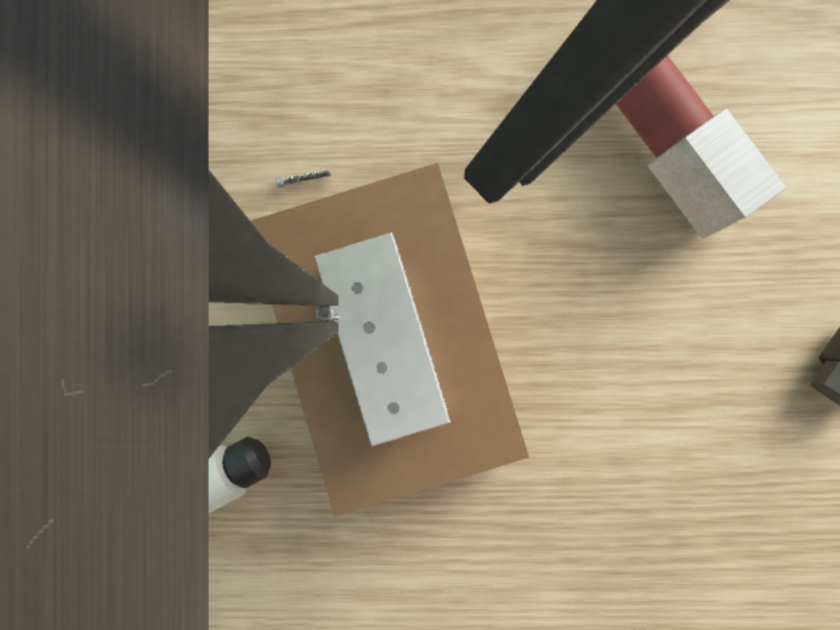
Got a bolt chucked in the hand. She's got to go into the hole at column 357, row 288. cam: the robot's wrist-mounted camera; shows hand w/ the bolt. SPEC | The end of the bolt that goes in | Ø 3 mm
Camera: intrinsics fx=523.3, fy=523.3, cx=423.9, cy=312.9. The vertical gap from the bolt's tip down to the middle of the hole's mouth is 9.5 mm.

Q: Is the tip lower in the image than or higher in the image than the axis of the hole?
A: Lower
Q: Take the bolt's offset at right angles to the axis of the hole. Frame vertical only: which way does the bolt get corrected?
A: Toward the top
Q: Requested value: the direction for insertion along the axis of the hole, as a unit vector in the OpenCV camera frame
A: [0.02, 0.03, 1.00]
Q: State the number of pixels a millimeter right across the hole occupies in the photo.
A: 2.9
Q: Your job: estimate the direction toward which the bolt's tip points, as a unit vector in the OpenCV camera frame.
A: [-0.03, 0.03, 1.00]
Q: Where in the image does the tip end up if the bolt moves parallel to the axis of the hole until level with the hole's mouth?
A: (341, 316)
